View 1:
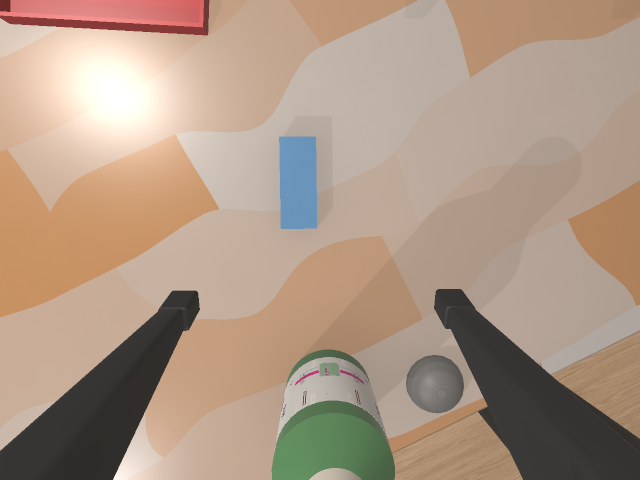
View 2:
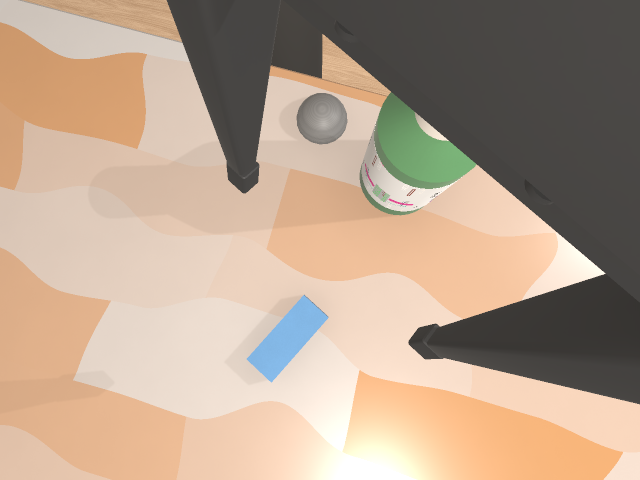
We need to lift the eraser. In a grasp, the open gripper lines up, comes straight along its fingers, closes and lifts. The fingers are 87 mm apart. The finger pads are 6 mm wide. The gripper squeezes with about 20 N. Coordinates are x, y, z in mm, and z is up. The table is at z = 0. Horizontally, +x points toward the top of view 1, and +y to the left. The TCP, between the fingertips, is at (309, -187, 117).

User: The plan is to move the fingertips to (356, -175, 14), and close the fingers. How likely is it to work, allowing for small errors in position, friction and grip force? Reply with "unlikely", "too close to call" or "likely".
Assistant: too close to call
